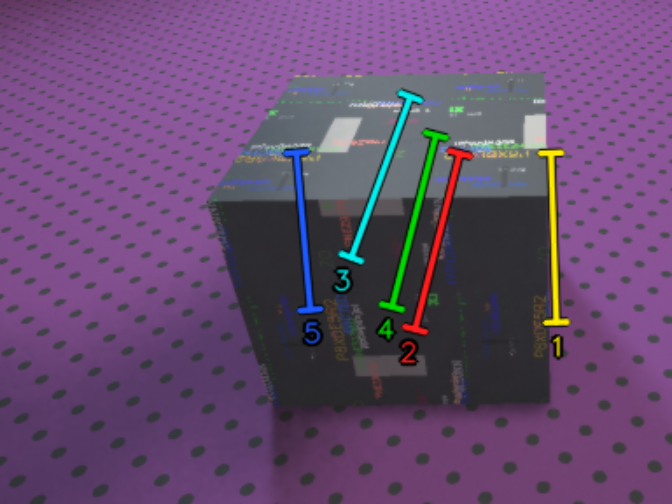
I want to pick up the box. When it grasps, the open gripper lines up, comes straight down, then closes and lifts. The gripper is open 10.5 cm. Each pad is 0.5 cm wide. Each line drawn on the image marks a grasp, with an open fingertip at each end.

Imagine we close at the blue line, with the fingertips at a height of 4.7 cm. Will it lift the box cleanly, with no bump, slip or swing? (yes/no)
no
